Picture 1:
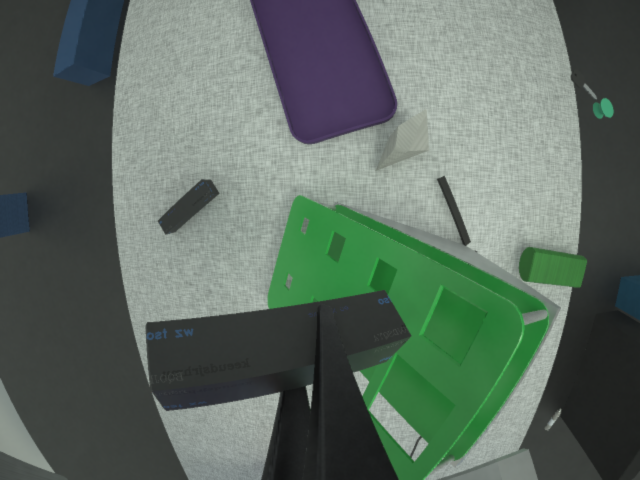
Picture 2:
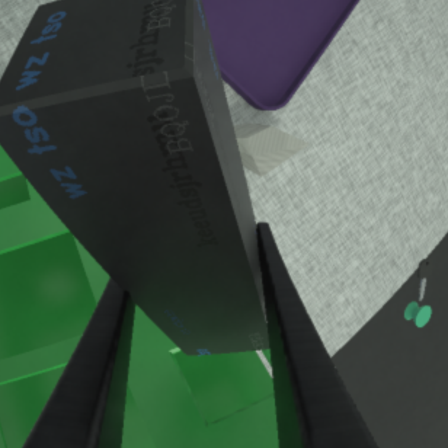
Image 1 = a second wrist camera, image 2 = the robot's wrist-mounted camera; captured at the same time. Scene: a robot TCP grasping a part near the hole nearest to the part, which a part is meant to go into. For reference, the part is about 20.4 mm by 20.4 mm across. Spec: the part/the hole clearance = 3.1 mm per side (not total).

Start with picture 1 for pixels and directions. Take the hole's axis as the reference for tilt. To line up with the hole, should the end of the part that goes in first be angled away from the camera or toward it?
away
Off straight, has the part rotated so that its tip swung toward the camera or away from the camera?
Toward the camera
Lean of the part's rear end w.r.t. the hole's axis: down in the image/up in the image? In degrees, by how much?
9 degrees down
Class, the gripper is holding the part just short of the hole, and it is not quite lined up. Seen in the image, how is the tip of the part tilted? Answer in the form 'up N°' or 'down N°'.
up 9°
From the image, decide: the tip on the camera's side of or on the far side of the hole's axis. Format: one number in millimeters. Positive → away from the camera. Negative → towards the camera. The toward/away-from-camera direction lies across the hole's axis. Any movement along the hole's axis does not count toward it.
+3.2
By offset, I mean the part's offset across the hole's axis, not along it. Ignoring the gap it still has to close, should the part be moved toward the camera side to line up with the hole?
Yes
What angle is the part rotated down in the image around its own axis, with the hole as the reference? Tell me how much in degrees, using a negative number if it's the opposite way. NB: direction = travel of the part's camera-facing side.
+25
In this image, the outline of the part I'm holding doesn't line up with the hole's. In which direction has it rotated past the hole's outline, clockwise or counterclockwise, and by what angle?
Clockwise, 25°.
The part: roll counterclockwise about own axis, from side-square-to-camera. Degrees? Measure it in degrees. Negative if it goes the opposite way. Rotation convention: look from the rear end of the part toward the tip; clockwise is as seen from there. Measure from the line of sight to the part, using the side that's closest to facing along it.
+23
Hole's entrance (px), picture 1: (450, 325)
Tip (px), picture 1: (387, 326)
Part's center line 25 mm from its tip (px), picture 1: (328, 341)
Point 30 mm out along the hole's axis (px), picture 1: (409, 329)
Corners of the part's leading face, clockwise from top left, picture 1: (386, 291), (411, 335), (387, 359), (366, 319)
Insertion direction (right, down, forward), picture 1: [0.84, 0.14, 0.52]
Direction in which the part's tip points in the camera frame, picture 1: [0.90, -0.06, 0.44]
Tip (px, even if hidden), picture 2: (228, 314)
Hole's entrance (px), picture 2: (228, 370)
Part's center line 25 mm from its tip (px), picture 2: (208, 273)
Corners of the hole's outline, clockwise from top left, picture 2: (172, 352), (245, 320), (284, 386), (208, 423)
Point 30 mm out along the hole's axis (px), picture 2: (234, 339)
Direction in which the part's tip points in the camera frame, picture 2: [0.23, 0.68, 0.70]
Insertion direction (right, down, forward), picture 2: [0.02, 0.74, 0.67]
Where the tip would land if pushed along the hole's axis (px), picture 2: (222, 361)
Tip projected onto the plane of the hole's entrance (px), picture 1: (445, 321)
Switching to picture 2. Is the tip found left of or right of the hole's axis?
Left
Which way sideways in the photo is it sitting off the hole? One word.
left
